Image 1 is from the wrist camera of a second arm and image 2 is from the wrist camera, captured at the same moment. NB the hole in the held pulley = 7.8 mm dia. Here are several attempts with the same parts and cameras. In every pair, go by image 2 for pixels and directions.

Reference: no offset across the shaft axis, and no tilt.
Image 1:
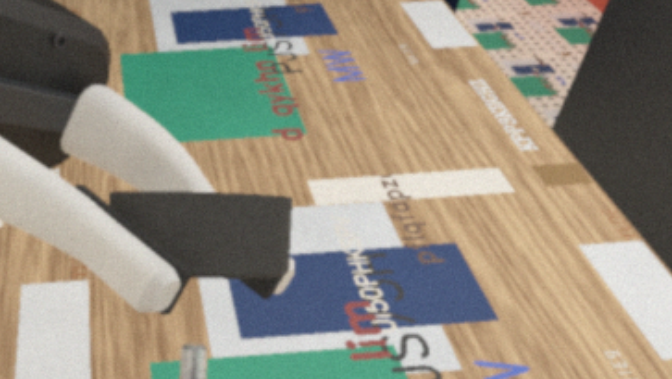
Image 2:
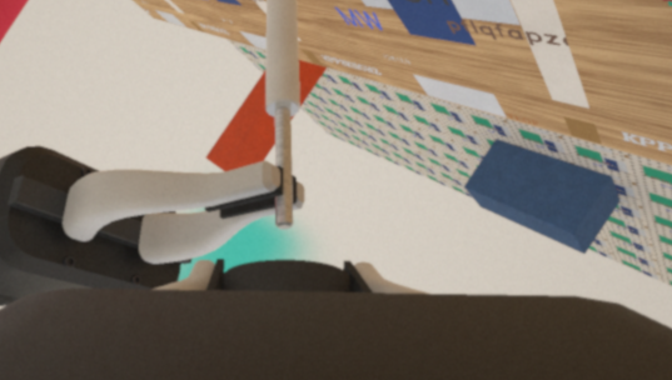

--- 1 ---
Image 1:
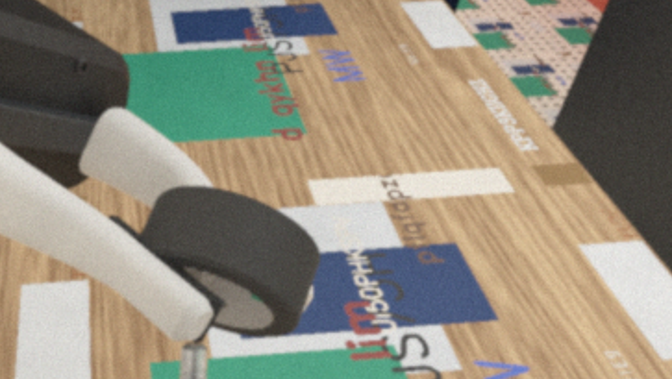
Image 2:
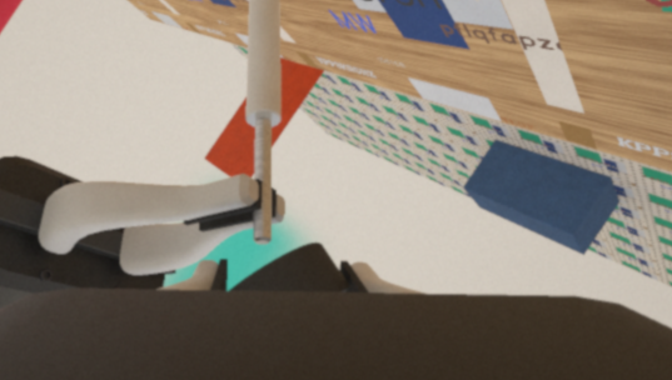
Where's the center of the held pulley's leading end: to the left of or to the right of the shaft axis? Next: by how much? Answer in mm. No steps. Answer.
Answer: Right, 1.6 mm
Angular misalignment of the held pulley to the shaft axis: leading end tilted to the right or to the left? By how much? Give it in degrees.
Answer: Left, 31.5°
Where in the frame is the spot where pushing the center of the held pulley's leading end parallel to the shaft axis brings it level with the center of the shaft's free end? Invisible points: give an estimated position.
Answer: (267,245)

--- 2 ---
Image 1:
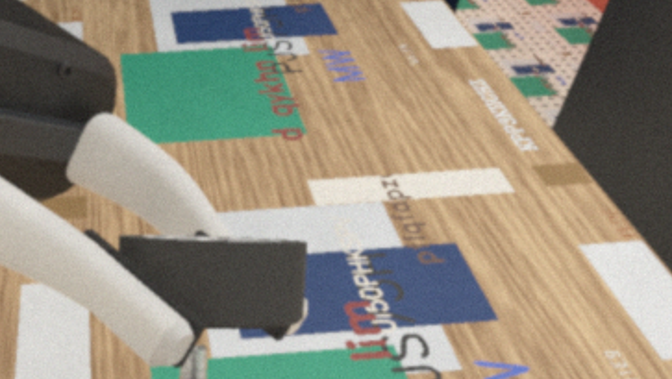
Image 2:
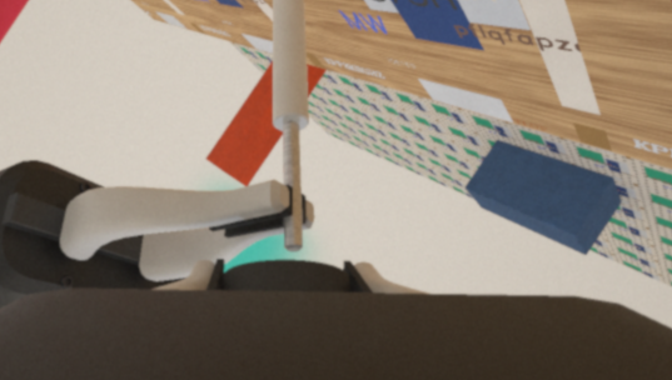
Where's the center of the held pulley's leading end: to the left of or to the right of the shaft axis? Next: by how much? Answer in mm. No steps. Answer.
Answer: Left, 2.7 mm
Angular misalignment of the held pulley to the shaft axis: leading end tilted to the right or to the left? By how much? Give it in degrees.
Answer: 0.0°
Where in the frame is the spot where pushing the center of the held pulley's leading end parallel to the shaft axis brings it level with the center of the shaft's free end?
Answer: (284,254)

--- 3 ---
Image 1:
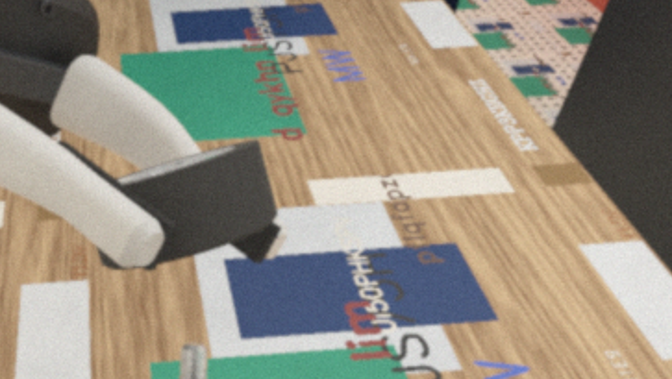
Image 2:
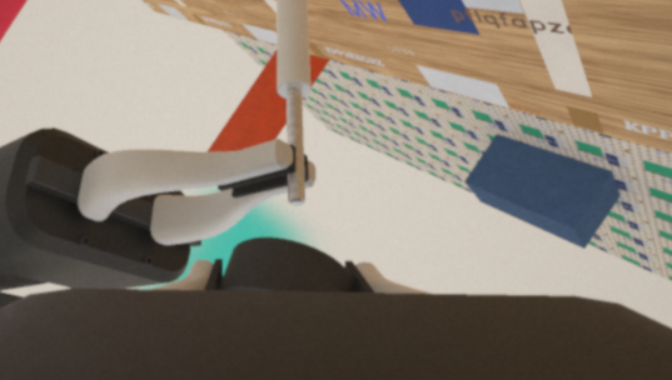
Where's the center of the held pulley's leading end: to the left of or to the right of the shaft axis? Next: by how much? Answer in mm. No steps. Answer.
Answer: Left, 1.8 mm
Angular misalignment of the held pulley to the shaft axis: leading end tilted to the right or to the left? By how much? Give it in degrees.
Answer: Right, 15.5°
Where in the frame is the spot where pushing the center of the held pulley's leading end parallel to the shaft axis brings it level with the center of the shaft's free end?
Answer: (291,202)

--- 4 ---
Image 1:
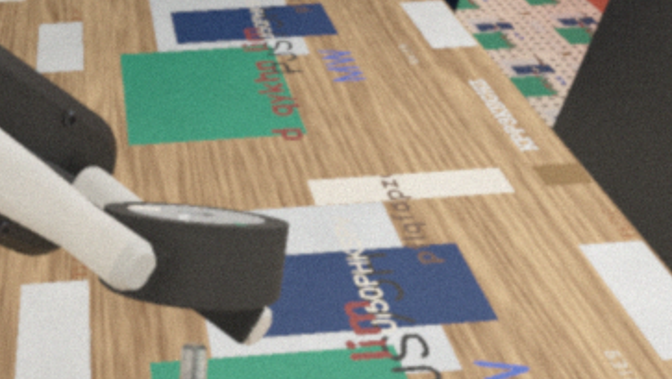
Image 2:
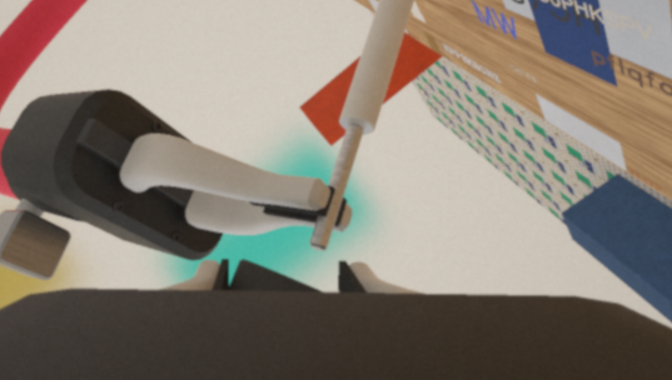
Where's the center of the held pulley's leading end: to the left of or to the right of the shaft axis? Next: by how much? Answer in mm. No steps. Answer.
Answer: Left, 2.1 mm
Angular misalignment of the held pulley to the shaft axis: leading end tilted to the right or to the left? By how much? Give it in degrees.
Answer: Right, 3.4°
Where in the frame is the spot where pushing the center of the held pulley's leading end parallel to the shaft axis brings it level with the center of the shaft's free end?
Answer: (310,245)
